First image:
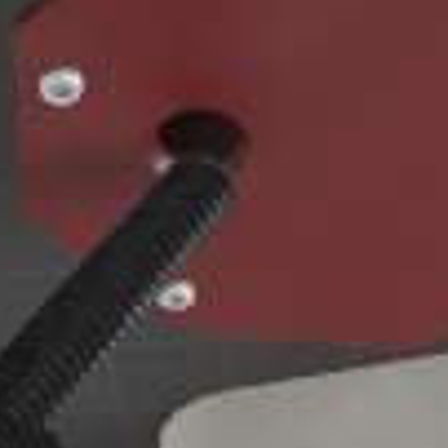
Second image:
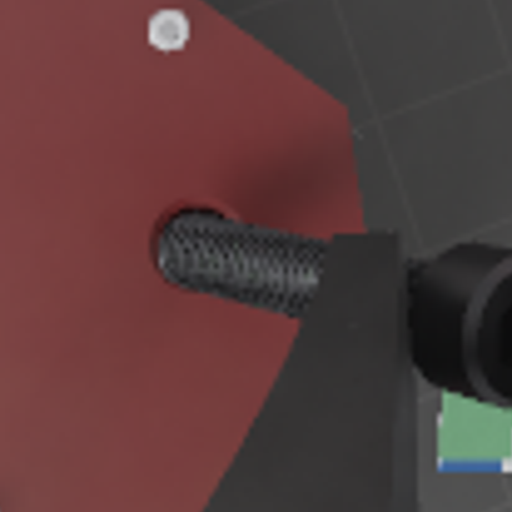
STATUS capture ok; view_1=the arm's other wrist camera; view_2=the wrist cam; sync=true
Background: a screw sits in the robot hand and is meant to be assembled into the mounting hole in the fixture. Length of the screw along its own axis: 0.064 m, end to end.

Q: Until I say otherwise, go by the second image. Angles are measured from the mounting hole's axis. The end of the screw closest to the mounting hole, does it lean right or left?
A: It leans left.
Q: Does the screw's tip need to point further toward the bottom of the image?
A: No
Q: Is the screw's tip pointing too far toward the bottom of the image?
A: Yes
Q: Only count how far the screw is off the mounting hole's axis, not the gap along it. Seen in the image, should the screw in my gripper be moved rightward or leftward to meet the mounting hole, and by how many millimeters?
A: Rightward, 1.7 mm
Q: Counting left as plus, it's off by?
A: 1.7 mm
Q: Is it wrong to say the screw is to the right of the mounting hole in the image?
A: Yes
